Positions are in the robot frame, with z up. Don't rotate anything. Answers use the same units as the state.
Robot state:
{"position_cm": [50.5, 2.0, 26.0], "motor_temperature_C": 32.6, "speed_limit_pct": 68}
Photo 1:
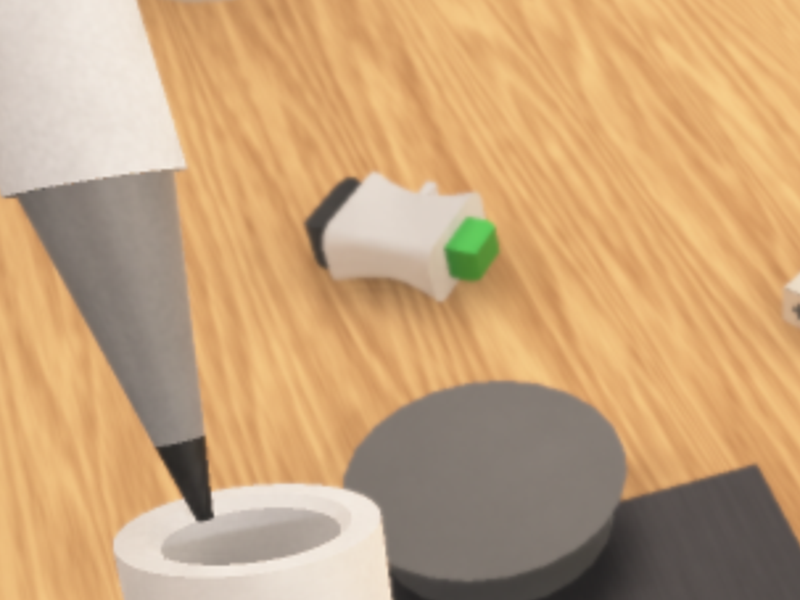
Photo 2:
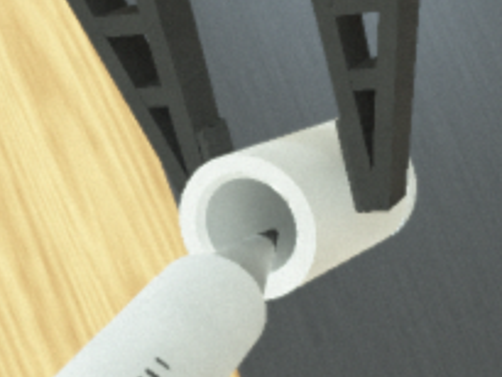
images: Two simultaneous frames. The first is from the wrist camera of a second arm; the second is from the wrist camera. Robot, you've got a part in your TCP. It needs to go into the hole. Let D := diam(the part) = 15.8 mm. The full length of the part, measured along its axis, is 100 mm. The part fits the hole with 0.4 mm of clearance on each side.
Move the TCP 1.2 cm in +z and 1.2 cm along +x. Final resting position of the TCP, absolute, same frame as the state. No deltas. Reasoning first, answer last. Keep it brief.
Now at [50.5, 2.0, 26.0]
Move by [1.2, 0.0, 1.2]
x: 50.5 + 1.2 = 51.7
y: 2.0 + 0.0 = 2.0
z: 26.0 + 1.2 = 27.2
=> [51.7, 2.0, 27.2]
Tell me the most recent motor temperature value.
32.6 C
